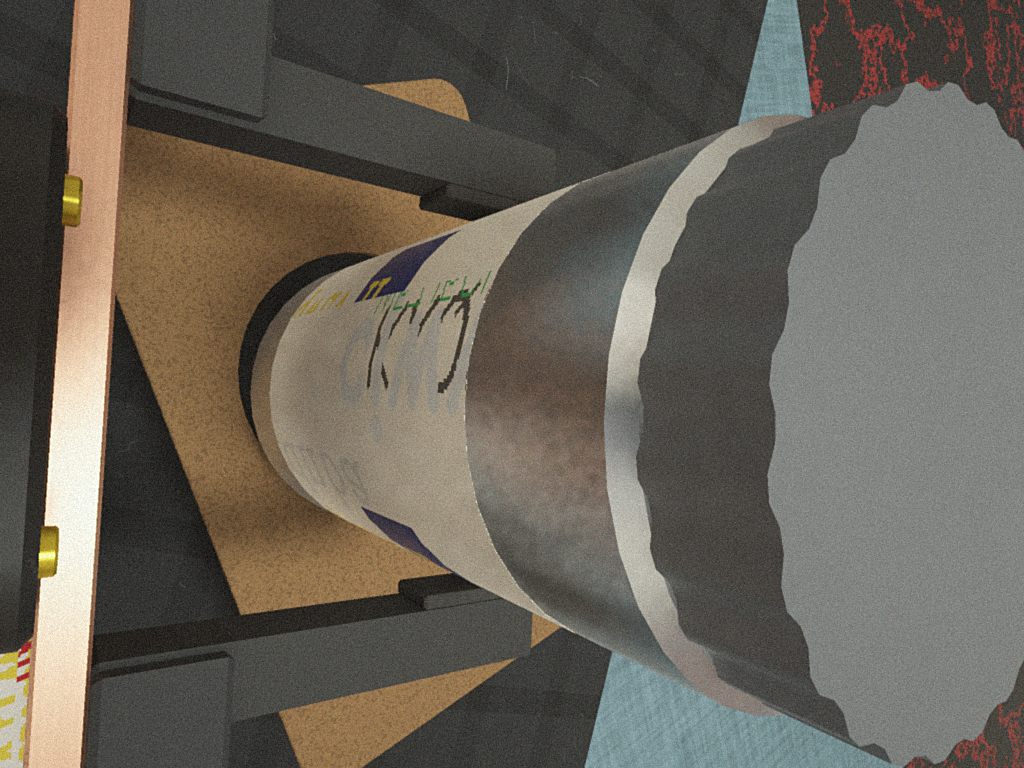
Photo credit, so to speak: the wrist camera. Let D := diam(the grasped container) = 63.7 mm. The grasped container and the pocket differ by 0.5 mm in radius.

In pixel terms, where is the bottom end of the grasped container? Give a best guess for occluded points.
(378, 391)
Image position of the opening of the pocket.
(365, 373)
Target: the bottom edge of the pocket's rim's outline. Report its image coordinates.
(362, 494)
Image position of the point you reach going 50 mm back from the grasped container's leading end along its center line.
(481, 397)
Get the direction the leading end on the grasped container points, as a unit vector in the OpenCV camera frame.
[-0.57, -0.01, 0.82]
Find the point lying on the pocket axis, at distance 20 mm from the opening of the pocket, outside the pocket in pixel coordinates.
(397, 373)
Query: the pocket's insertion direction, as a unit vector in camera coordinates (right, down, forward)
[-0.57, -0.01, 0.82]
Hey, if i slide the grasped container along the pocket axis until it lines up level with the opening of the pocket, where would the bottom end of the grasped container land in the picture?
(365, 391)
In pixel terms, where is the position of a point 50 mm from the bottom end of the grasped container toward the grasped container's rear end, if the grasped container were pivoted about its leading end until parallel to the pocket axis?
(481, 397)
